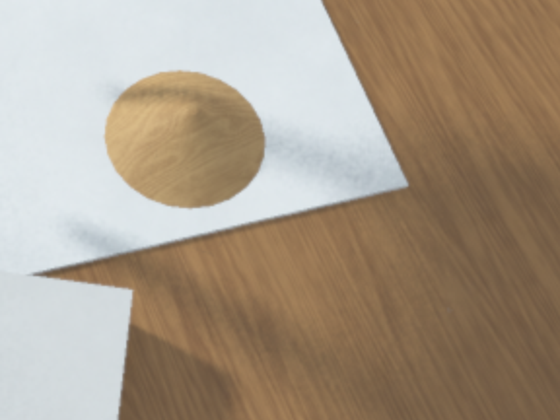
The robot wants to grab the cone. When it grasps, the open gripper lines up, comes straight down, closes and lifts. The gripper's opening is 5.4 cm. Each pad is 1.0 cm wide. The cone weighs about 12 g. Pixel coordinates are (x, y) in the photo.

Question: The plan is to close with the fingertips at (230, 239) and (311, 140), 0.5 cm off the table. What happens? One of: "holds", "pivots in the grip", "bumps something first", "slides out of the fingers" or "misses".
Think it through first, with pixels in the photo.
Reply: Way in: clear.
Between the pads: nothing. They close 1.1 cm to the side of it.
Answer: misses
